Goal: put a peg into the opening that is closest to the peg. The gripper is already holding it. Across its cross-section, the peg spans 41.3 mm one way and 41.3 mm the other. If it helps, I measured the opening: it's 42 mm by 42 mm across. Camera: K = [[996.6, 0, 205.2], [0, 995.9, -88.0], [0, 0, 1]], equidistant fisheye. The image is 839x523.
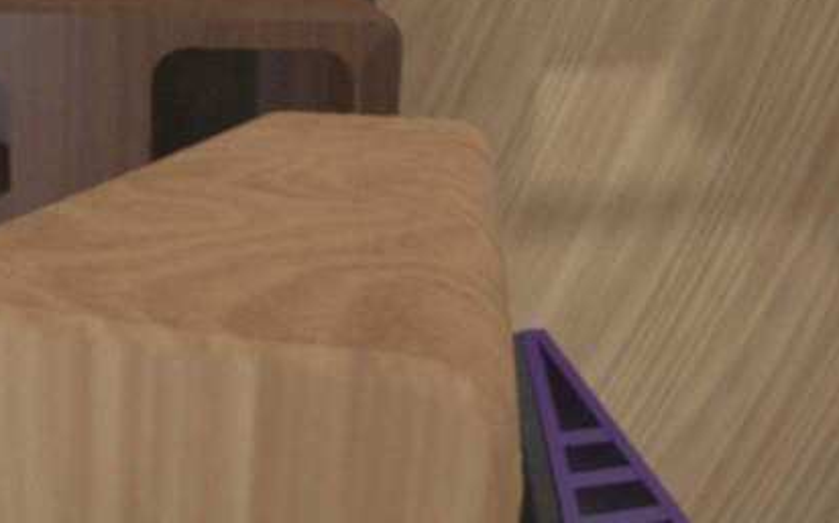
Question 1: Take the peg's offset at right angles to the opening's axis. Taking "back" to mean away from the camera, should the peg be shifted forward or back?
forward

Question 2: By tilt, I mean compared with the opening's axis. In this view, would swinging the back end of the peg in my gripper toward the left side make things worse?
Yes

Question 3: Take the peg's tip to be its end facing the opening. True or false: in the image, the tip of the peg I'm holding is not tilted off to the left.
True

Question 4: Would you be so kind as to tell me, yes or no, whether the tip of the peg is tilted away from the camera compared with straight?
Yes

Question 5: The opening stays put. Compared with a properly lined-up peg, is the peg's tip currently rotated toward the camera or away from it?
The tip is rotated 12° away from the camera.

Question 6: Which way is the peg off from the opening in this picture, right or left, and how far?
Right, 14.6 mm

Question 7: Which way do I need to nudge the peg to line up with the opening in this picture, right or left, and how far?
Left, 14.6 mm
